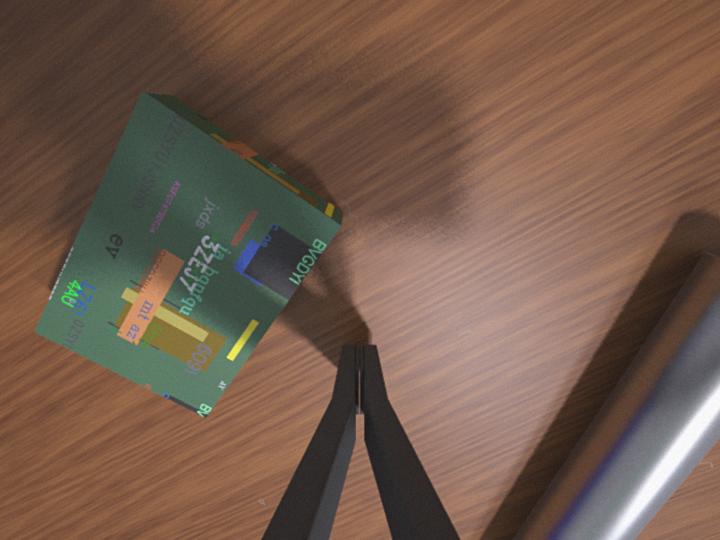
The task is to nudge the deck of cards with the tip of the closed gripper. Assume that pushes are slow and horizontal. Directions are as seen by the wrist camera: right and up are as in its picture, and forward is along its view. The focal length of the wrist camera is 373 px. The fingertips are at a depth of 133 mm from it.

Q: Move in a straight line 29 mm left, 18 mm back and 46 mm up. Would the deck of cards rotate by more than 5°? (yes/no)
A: yes

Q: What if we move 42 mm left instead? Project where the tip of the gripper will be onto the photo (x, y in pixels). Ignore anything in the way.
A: (241, 365)

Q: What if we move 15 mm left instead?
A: (316, 365)

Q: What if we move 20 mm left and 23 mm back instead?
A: (290, 386)
